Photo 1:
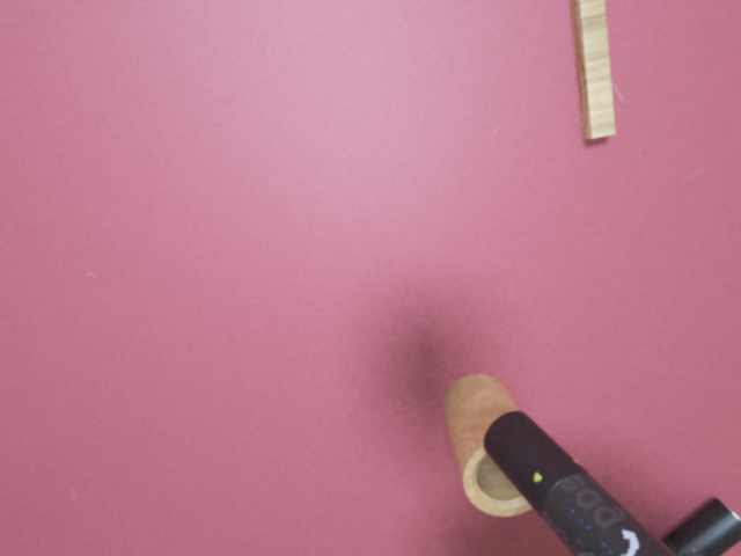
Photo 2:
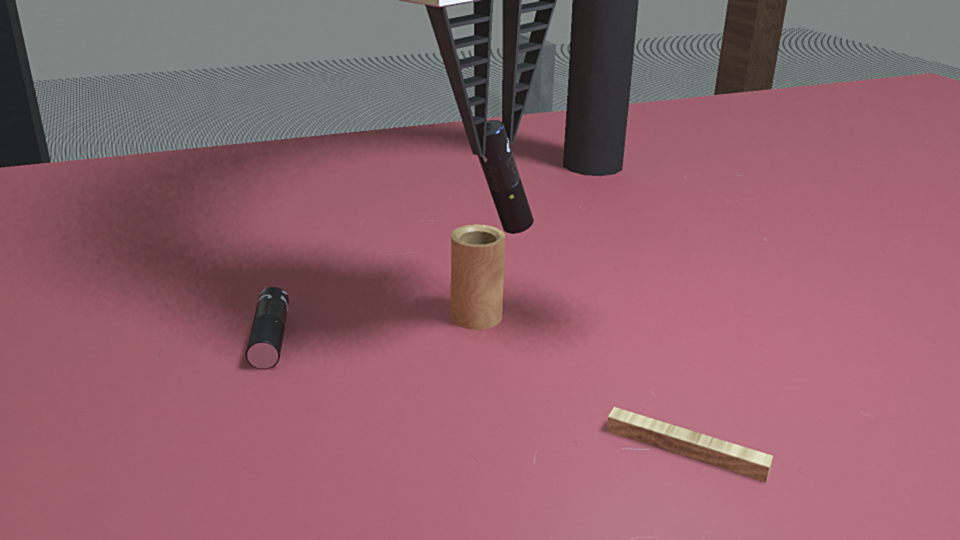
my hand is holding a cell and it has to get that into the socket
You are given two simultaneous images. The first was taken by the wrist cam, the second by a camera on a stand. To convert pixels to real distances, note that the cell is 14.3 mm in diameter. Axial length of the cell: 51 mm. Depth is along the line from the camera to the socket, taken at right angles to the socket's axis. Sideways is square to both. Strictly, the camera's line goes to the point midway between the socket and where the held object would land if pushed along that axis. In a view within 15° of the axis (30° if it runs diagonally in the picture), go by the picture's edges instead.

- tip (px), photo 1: (506, 434)
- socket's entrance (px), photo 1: (507, 478)
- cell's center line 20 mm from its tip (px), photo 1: (558, 488)
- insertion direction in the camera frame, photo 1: [0.00, -0.23, 0.97]
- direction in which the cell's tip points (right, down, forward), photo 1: [-0.34, -0.34, 0.88]
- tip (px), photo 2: (518, 224)
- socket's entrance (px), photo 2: (478, 235)
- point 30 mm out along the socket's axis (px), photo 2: (479, 173)
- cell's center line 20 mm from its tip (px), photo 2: (506, 187)
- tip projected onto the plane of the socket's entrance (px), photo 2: (517, 244)
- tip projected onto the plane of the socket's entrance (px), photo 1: (497, 414)
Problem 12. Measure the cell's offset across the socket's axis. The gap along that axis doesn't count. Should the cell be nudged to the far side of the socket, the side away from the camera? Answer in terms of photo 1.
Yes
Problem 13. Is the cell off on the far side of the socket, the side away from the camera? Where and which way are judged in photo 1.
No
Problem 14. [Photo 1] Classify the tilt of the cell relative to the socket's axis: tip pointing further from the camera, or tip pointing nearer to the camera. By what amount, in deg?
15 deg nearer
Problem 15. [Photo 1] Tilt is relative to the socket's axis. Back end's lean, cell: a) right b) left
a
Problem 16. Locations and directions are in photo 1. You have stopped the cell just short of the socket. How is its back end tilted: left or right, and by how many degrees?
Right, 15°
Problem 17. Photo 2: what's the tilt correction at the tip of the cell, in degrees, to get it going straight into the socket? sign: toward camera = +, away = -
+12°
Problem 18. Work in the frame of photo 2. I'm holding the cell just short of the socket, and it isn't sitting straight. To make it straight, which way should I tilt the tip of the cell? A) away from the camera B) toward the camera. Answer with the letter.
B
